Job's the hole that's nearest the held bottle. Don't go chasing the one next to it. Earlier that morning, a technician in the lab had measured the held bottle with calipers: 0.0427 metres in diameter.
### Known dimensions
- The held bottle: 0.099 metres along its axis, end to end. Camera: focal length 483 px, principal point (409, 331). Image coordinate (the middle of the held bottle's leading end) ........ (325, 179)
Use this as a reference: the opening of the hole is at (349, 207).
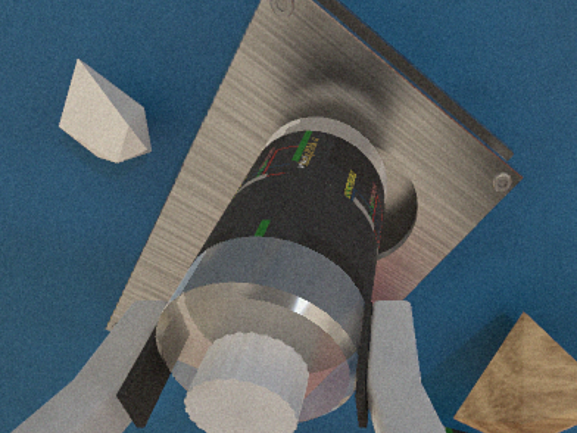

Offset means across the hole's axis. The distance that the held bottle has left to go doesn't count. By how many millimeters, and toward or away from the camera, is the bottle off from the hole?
12.3 mm toward the camera.
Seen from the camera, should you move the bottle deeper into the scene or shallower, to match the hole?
Deeper
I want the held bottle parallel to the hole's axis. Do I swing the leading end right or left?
left
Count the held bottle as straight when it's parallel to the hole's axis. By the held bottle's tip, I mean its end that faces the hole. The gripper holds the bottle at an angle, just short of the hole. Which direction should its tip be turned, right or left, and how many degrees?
Left, 2 degrees
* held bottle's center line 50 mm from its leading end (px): (294, 265)
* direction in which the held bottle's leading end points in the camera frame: [0.04, -0.69, 0.73]
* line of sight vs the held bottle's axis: 28°
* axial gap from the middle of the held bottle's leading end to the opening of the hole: 7.6 mm
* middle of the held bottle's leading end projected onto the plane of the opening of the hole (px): (328, 169)
